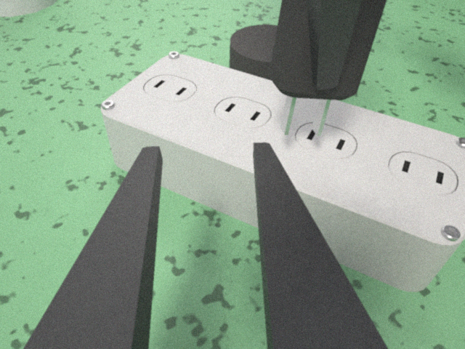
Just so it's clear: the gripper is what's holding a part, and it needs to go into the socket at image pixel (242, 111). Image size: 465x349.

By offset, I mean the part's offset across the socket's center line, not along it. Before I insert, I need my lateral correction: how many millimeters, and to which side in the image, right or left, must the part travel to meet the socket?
24 mm, left

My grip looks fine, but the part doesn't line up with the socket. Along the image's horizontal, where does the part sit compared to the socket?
To the right of it.

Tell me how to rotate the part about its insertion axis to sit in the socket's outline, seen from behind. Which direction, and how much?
Clockwise, 35 degrees

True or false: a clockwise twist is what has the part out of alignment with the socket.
False

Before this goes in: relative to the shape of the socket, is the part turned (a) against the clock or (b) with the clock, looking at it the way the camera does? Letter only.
a

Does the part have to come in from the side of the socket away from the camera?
No

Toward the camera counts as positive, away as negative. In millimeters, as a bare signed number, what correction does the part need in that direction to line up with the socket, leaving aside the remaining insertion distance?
-27

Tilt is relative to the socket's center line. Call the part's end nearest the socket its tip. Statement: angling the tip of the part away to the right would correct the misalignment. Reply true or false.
true

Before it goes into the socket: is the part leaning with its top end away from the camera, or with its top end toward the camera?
away

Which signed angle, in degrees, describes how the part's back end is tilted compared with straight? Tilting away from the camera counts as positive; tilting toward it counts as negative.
+11°

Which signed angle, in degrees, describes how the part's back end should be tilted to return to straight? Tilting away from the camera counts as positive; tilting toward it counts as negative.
-11°
